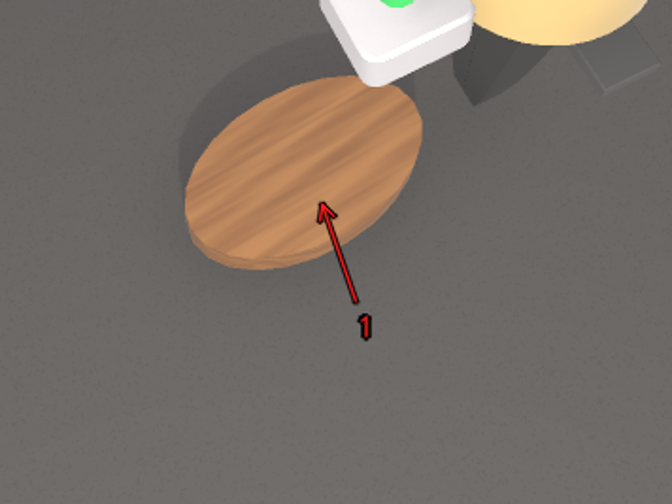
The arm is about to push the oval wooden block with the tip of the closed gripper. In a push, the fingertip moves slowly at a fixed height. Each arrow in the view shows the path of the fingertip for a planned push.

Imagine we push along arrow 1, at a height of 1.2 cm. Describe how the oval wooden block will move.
It slides along with almost no turn.
